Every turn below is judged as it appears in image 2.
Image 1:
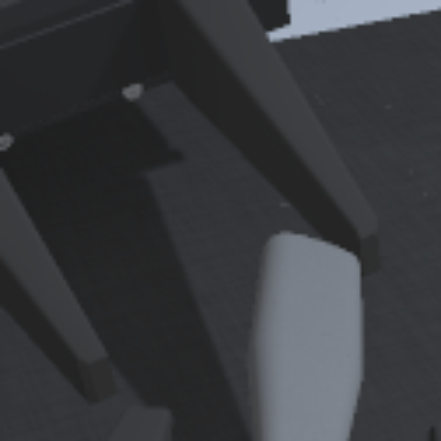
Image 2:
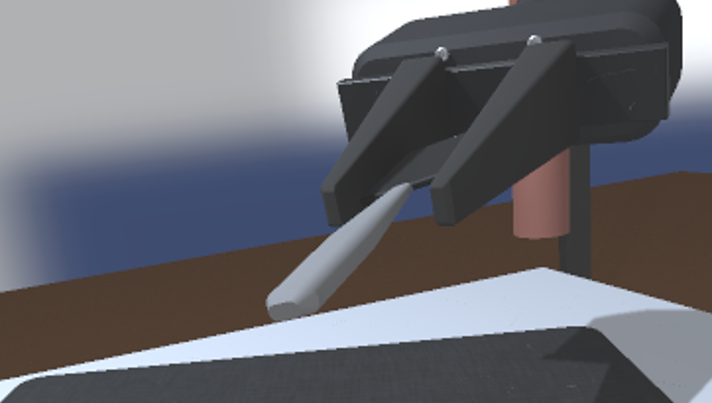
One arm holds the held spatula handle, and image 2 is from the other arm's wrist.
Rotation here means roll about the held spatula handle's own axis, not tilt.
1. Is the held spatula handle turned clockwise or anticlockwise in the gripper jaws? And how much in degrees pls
15 deg anticlockwise

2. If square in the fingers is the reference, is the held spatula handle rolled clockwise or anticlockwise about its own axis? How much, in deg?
15 deg anticlockwise
